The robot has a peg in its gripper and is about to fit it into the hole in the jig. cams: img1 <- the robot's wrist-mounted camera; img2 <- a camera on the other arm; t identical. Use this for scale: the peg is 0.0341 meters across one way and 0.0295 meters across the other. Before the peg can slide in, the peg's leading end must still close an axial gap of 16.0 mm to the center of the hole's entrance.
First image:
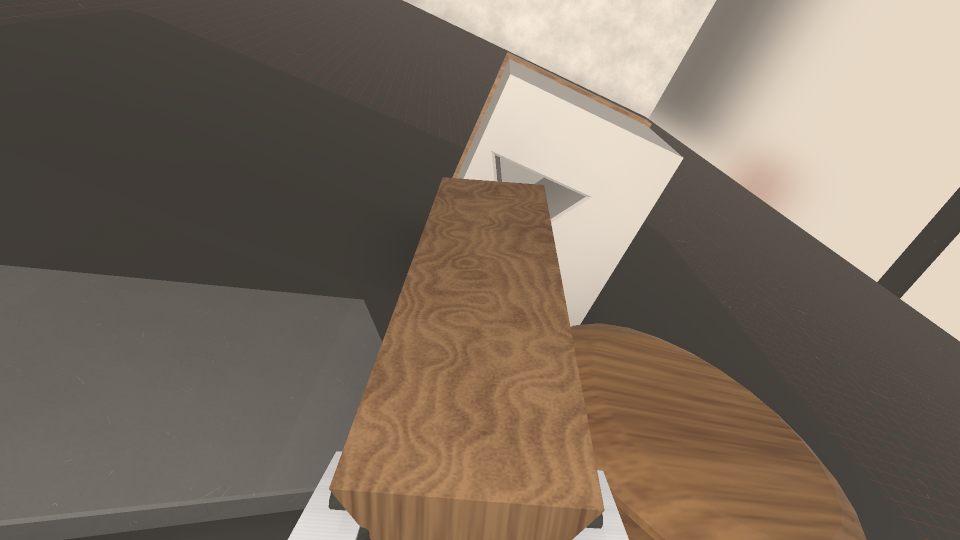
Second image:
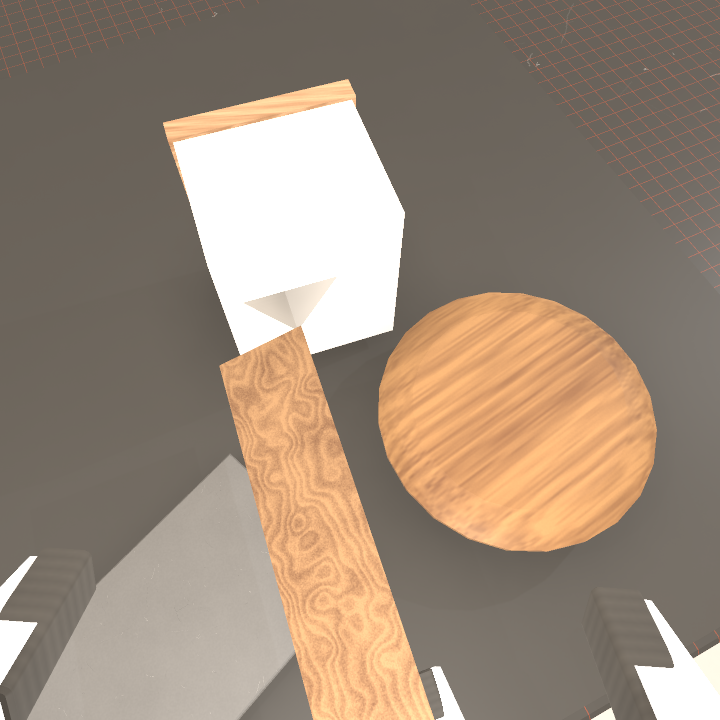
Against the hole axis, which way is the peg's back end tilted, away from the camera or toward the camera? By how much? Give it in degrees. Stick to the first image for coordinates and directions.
0°
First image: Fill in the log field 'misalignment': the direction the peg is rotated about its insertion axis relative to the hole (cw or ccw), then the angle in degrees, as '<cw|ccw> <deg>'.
ccw 21
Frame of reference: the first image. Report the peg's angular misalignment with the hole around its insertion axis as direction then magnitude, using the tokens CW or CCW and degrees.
CCW 21
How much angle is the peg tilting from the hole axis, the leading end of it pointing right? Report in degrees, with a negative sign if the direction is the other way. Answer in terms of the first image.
0
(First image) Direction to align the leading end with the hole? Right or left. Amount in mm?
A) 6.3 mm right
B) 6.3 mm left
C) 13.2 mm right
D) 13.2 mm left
C
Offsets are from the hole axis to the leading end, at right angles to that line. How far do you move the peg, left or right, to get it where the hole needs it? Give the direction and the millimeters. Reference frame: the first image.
13.2 mm right
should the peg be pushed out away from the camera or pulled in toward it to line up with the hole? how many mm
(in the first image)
pushed out away from the camera, 3.6 mm
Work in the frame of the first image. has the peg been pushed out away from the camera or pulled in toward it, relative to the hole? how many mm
pulled in toward the camera, 3.6 mm
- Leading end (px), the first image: (491, 208)
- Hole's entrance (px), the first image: (528, 202)
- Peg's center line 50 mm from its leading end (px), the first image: (485, 273)
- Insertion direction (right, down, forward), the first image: [0.03, -0.43, 0.90]
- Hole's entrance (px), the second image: (293, 305)
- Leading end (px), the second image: (271, 354)
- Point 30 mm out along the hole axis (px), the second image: (316, 373)
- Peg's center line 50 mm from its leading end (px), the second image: (310, 479)
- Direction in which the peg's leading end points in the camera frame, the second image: [-0.32, -0.85, 0.42]
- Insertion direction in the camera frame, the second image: [-0.32, -0.85, 0.42]
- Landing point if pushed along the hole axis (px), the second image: (260, 319)
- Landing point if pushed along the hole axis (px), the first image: (492, 194)
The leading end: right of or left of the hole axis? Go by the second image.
Left
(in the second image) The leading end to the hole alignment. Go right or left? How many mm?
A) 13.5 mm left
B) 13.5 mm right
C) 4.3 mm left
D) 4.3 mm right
B
